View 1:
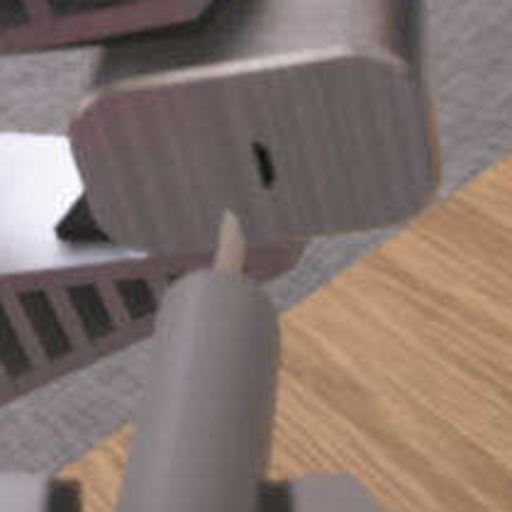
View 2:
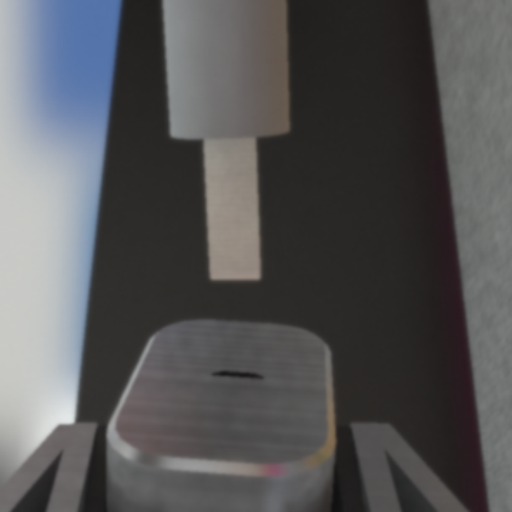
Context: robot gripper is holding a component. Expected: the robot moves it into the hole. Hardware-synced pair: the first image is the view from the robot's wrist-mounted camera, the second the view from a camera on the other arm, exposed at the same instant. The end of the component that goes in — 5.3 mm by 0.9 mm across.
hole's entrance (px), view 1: (264, 164)
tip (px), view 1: (236, 231)
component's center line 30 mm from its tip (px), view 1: (202, 439)
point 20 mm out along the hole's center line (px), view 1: (246, 289)
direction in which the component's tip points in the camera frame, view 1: [0.12, -0.48, 0.87]
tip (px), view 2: (235, 278)
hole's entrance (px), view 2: (238, 374)
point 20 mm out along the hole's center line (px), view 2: (245, 198)
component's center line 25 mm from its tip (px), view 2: (225, 34)
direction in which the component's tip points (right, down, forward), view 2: [0.04, 0.97, 0.24]
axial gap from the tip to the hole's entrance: 11.7 mm
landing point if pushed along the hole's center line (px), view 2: (231, 380)
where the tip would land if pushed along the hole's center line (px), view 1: (247, 162)

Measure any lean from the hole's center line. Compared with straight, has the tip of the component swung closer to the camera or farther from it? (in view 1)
farther

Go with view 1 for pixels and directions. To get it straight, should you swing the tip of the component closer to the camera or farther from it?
closer

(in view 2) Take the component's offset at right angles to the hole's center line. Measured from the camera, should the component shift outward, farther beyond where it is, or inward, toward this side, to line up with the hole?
Outward

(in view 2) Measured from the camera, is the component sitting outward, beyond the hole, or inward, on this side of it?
Inward
